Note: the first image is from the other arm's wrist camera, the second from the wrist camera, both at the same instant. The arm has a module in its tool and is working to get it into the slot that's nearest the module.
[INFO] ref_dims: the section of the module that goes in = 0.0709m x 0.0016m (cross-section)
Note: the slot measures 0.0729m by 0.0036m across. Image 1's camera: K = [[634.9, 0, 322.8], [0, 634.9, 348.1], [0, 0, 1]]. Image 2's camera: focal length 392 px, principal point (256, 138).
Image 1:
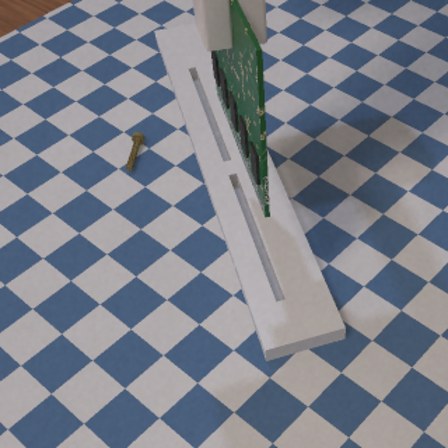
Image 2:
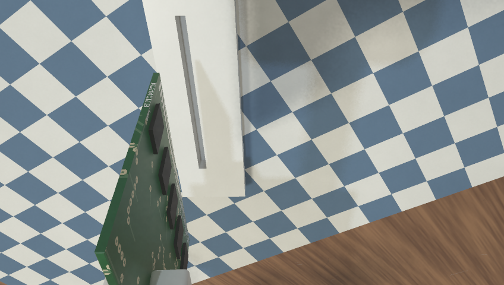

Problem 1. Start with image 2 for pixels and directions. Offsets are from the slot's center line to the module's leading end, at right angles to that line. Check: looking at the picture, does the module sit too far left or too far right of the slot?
Too far left

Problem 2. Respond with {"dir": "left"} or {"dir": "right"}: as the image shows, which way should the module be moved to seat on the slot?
{"dir": "right"}

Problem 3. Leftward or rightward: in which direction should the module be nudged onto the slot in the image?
Rightward

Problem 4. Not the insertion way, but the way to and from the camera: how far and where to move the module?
1.6 mm farther from the camera

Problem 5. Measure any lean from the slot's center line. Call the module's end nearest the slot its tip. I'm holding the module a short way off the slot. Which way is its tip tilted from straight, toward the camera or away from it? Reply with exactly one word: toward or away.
away

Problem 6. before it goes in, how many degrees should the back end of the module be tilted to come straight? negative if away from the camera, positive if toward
-3°

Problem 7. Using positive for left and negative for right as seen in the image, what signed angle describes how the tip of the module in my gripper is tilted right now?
2°

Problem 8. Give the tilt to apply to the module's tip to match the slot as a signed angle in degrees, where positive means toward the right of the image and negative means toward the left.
+2°

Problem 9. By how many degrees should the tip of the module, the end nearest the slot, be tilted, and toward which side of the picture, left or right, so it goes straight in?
2° to the right
